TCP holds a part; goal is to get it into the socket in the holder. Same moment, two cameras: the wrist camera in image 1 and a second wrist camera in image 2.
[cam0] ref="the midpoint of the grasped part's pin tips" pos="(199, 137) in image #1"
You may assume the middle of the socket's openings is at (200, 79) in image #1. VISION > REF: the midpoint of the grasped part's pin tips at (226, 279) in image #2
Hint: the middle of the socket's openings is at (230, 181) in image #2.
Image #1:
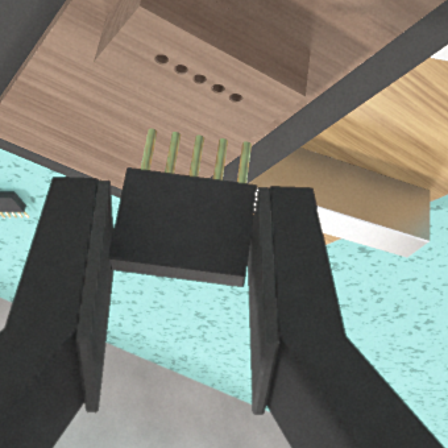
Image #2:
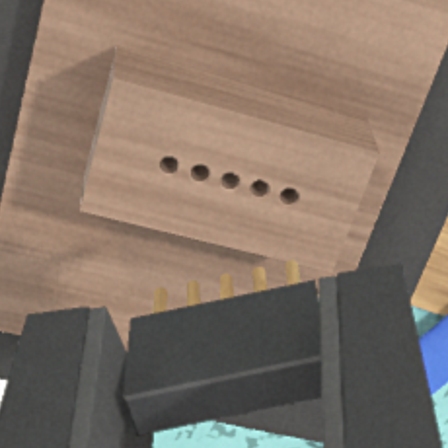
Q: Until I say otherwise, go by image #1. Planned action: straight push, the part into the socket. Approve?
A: Not yet. Tilt the part's rear end 2° toward the viewer, pivoting on its leading end. Turn it 30° clockwise, as seen from its rear end. Shift the part 1.6 mm to the left and 4.2 mm away from the viewer. Then guide it straight in.
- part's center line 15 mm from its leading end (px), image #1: (184, 228)
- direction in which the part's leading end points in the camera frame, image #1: [0.10, -0.89, 0.45]
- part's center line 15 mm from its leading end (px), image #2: (229, 355)
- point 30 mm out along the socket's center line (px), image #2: (244, 327)
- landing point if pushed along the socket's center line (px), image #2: (221, 216)
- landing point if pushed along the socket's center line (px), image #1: (213, 64)
